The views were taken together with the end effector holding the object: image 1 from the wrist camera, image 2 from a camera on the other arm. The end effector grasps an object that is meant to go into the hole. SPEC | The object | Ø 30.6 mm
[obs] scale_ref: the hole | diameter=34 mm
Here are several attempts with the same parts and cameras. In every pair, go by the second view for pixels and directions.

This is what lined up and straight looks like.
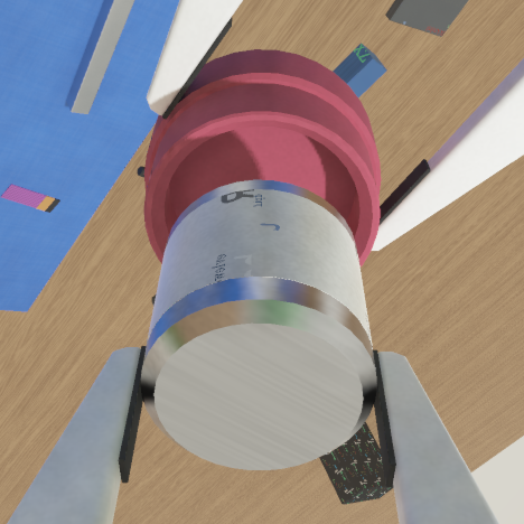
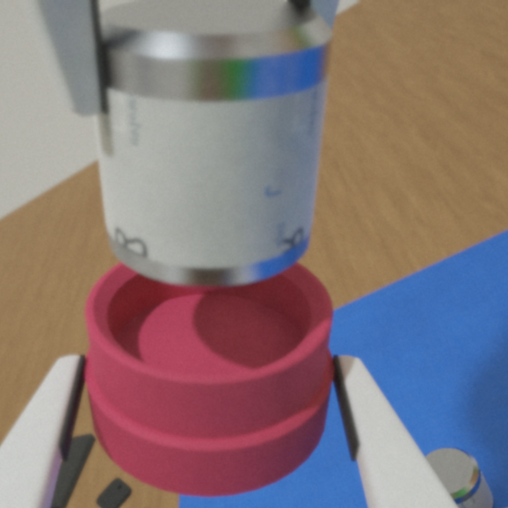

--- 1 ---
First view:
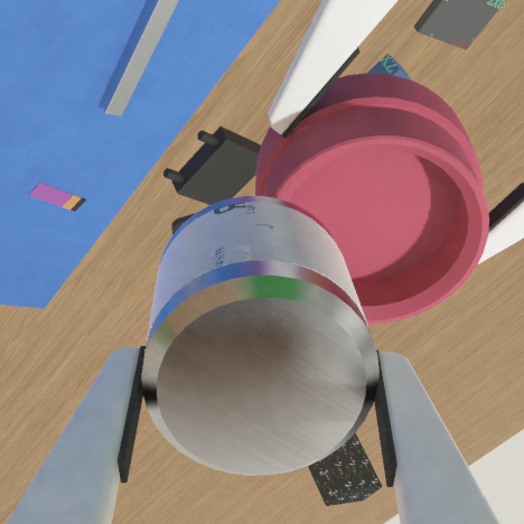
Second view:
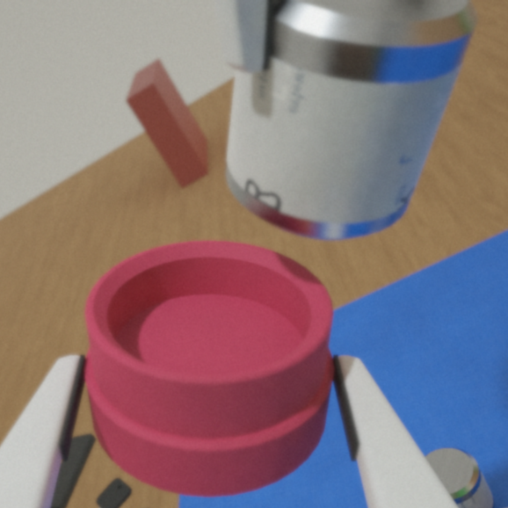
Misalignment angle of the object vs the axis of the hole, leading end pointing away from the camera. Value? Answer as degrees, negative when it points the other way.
+10.5
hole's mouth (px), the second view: (209, 298)
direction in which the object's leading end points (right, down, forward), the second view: [-0.07, 0.68, 0.73]

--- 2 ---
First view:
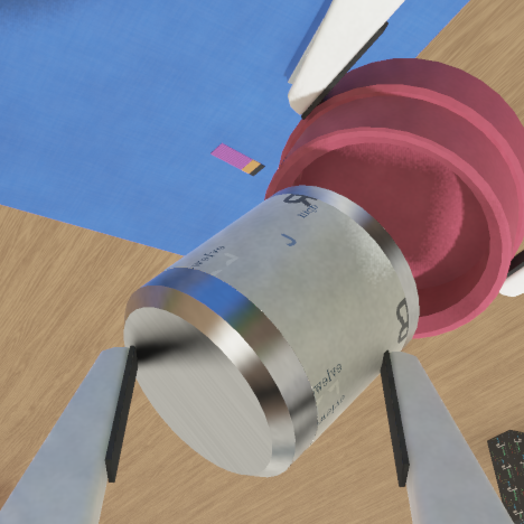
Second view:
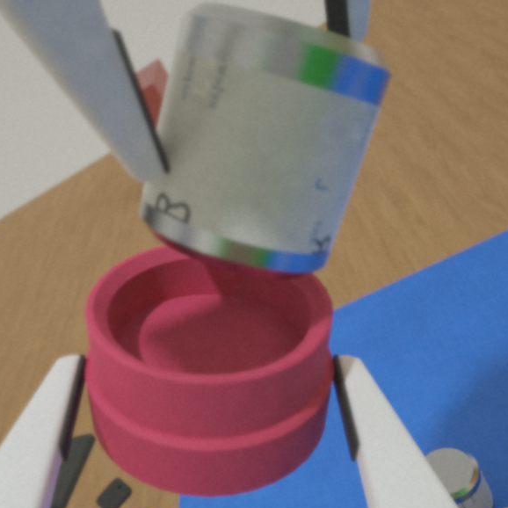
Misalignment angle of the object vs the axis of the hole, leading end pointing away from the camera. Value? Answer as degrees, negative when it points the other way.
-14.2
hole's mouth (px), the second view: (209, 298)
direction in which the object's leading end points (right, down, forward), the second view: [-0.26, 0.90, 0.36]
